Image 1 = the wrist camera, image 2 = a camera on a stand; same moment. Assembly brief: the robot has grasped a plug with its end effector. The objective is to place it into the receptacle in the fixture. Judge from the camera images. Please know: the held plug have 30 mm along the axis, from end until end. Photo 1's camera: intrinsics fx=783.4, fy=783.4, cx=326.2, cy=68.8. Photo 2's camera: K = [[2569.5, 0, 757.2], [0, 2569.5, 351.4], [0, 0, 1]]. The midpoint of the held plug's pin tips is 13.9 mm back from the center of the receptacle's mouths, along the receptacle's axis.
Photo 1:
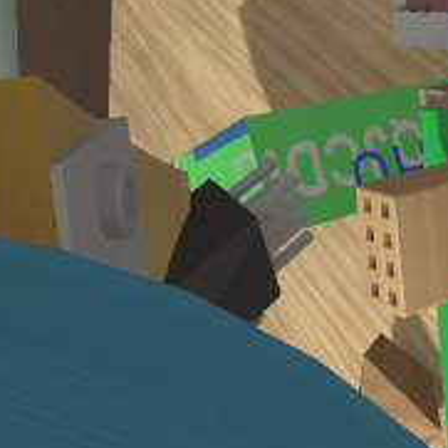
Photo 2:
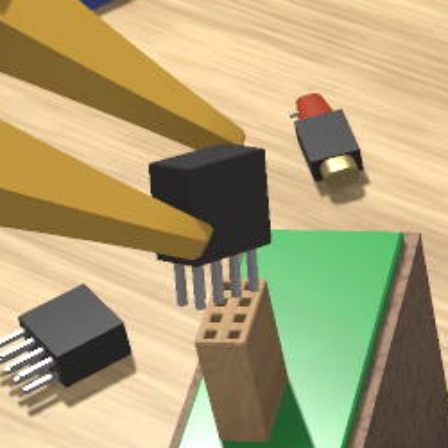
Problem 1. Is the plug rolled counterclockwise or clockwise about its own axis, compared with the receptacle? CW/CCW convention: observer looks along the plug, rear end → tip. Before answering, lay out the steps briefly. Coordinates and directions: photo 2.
Across its tip, its midline runs from (188, 308) to (247, 288)
Matched to the receptacle, that would run from (206, 309) to (230, 286)
So it's rolled about 28° clockwise
Answer: Clockwise
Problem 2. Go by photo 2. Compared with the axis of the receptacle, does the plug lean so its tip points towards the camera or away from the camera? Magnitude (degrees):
24 degrees towards
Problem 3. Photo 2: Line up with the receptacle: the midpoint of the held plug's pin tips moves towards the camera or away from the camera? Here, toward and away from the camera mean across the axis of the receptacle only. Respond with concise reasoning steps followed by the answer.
Photo 2: tip at (218, 297), receptacle at (230, 309)
Photo 1: tip at (292, 199), receptacle at (378, 250)
Let g be the gap along the axis, d the offset away from photo 2's camera, and s the offset to the right in photo 2
s ≈ -1.7 mm
In photo 2 it looks 2.9 mm out along the axis: 0.76 g + 0.64 d = 2.9
In photo 1 it looks -12.0 mm across the axis (down is positive): 1.0 d - 0.02 s = -12.0
Solving: g = 13.9 mm, d = -12.0 mm
Answer: Away
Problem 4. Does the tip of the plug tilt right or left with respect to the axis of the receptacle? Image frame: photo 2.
Left
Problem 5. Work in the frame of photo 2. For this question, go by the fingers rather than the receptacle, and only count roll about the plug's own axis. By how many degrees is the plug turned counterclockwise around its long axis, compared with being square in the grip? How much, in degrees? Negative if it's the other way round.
-28
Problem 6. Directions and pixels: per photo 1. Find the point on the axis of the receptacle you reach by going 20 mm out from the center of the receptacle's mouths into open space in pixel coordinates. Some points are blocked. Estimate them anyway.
(276, 284)
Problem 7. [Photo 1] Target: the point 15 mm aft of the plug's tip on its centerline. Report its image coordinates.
(221, 259)
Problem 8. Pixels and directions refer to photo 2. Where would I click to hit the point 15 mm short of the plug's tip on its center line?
(212, 227)
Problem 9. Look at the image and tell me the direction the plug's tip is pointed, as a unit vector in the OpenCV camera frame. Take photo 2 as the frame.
[0.02, 0.95, 0.30]
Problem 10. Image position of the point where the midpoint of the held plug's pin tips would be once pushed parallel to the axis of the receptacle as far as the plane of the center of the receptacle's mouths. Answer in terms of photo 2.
(231, 347)
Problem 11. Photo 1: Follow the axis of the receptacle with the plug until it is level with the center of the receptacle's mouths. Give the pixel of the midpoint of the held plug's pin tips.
(362, 180)
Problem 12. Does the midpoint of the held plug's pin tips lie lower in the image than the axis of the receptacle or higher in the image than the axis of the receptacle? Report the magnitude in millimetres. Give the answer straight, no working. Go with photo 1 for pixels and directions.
12.1 mm higher
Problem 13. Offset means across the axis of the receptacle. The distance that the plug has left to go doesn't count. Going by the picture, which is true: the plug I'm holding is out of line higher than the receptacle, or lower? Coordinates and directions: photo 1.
higher
